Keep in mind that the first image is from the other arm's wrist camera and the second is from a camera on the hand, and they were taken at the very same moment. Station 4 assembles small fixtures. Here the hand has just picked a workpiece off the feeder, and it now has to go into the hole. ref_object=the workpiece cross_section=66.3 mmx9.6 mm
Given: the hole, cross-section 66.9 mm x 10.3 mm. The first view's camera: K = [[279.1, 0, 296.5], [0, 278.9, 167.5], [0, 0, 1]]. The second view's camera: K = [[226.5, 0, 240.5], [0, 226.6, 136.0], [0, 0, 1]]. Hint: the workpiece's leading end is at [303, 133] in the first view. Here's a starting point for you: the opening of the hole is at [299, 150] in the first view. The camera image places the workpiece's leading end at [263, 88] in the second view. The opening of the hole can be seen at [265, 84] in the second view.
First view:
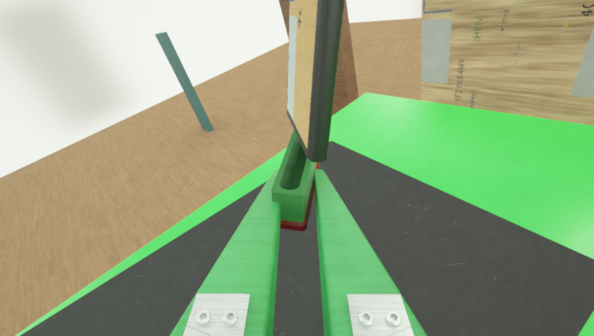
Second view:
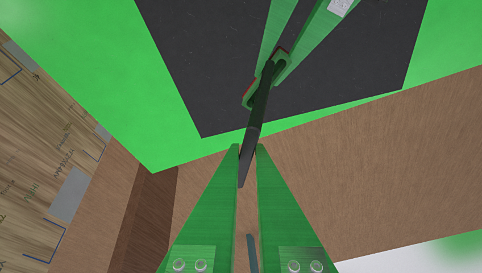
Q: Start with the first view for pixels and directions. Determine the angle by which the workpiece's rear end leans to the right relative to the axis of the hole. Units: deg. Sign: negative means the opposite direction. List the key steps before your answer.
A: Leading end at [303, 133]
50 mm back along its center line: [309, 36]
If it were straight, that would be at [303, 38]
The difference has a component of 6.8 px to the right
At about 2.18 px/mm, that's 6.8 / 2.18 = 3.1 mm
Its rear end leans asin(3.1 / 50) = 4° that way, so its leading end points to the left
So: 4
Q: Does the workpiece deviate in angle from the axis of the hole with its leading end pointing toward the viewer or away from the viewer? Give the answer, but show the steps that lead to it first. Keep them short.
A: Leading end at [303, 133]
50 mm back along its center line: [309, 36]
If it were straight, that would be at [303, 38]
The difference has a component of 3.9 px away from the viewer
At about 0.57 px/mm, that's 3.9 / 0.57 = 6.8 mm
Its rear end leans asin(6.8 / 50) = 8° that way, so its leading end points toward the viewer
So: toward
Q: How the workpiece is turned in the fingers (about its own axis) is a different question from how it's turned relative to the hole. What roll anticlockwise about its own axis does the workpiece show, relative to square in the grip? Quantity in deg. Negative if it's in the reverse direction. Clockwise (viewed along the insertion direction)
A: -12
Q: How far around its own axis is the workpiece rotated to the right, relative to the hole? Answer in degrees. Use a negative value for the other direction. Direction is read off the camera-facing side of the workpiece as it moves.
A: 22
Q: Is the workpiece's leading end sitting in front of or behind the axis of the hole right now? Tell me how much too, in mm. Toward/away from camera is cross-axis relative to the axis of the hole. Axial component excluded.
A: 1.0 mm behind
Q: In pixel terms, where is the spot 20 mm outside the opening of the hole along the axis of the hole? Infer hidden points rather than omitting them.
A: [299, 120]
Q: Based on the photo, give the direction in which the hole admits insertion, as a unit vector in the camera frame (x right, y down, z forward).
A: [0.02, 0.78, 0.63]
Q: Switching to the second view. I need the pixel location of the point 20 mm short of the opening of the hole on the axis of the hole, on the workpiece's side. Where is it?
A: [265, 92]
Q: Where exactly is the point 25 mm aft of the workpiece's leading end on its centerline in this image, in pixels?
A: [259, 100]
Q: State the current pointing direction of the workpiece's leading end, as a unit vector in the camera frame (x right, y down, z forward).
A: [0.20, -0.64, 0.74]
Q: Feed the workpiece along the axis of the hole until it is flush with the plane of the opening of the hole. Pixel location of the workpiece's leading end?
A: [263, 84]
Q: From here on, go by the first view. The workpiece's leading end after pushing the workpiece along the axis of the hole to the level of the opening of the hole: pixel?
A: [303, 149]
